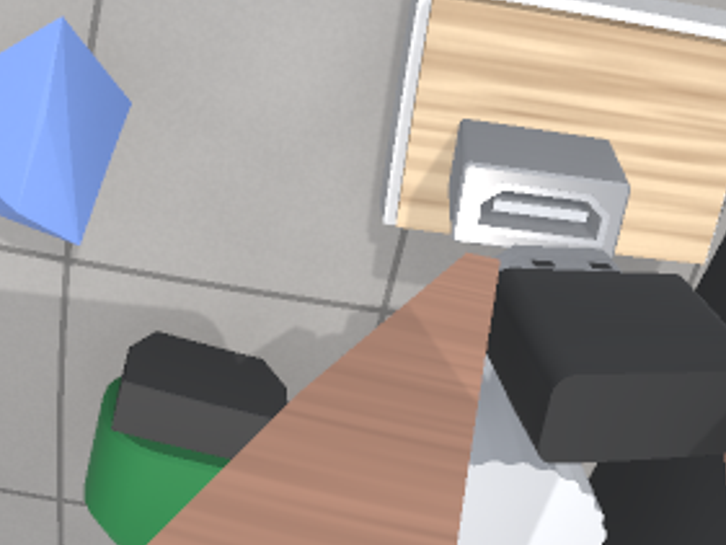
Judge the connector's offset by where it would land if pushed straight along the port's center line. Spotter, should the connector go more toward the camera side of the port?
No
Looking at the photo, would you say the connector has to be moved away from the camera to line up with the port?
Yes
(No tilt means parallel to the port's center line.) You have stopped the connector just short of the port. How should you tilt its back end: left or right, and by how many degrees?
Left, 11°
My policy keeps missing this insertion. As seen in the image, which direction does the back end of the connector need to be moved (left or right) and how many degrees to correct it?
Left, 11 degrees
